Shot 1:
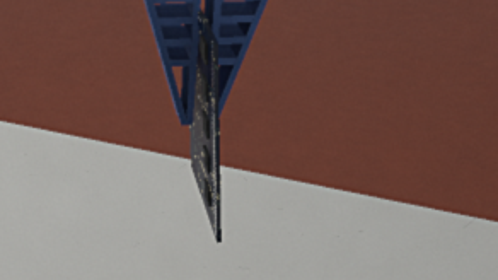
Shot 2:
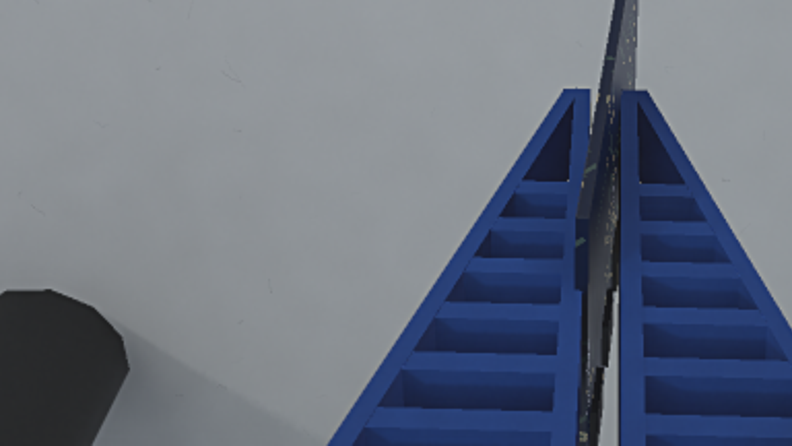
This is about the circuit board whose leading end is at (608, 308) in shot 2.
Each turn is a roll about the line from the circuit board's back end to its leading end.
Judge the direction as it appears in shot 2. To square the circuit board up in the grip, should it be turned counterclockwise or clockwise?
counterclockwise
